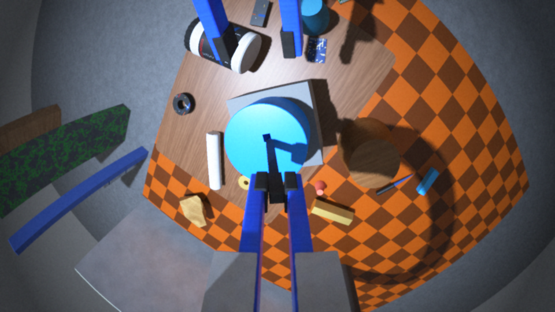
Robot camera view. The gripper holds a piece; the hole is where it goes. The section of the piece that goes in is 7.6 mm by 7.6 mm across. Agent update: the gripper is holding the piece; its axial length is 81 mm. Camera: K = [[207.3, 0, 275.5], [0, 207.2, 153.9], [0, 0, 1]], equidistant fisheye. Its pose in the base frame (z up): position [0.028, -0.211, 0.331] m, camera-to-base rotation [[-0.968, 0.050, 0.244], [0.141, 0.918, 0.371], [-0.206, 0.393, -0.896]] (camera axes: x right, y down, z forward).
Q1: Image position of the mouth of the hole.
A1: (267, 137)
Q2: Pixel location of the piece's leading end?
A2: (269, 143)
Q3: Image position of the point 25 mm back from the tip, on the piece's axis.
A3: (271, 156)
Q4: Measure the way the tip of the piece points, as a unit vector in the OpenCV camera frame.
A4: [-0.09, -0.52, 0.85]
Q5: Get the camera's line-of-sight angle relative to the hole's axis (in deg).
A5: 24
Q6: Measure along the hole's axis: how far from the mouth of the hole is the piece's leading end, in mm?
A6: Unclear at this size: about 0 to 13 mm. A closer look would help.
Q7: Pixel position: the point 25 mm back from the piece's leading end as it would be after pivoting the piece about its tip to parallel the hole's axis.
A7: (263, 152)
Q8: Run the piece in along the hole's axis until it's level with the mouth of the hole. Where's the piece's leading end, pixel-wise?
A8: (270, 142)
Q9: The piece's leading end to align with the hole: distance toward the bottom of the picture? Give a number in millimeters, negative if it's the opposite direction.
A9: -4.5
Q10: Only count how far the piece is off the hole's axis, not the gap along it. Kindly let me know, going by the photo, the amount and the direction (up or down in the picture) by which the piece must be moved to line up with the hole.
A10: Up, 4.5 mm
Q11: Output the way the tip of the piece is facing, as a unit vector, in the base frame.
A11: [0.27, -0.17, -0.95]
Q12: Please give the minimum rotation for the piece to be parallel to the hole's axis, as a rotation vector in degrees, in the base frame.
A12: [10, 16, 0]
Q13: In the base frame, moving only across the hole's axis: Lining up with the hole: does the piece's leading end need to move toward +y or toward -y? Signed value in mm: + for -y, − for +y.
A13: 4.9
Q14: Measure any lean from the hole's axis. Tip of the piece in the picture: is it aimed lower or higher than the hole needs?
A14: higher
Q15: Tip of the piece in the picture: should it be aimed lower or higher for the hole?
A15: lower
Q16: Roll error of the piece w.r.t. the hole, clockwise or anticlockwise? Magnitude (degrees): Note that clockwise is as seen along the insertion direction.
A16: Hard to tell from this view: somewhere between 35° clockwise and 1° clockwise. A closer look or another angle would help.
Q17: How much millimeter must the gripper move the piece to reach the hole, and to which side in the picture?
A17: 3.5 mm to the left
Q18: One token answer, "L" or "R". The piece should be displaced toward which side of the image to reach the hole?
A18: L
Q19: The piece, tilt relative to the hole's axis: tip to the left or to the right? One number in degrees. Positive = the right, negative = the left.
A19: -17
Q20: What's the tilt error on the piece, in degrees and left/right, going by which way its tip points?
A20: 17° left
